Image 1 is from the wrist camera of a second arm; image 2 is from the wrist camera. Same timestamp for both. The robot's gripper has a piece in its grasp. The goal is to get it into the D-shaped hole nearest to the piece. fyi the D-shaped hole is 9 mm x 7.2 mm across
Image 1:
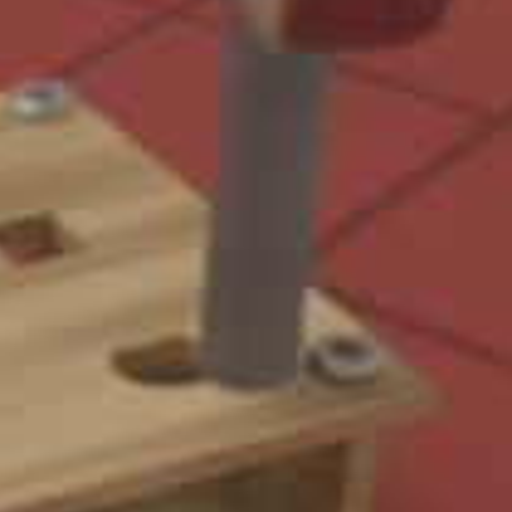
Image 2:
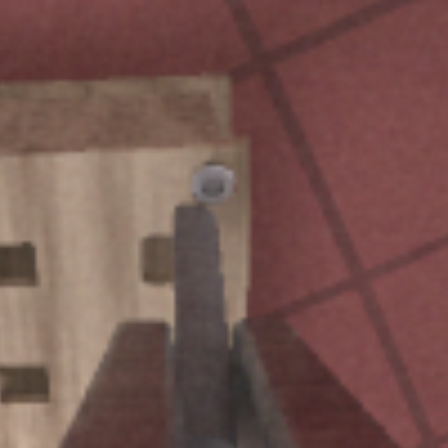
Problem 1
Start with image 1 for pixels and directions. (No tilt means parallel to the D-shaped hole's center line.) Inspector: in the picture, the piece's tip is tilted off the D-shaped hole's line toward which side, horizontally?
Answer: Right
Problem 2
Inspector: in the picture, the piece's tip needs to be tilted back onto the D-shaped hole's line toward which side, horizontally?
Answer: Left
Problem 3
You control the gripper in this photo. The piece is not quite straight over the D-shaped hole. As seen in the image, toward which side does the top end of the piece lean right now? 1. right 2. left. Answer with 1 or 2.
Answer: 2
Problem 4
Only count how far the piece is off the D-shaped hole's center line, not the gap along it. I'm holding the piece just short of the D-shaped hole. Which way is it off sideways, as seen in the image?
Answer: Right.
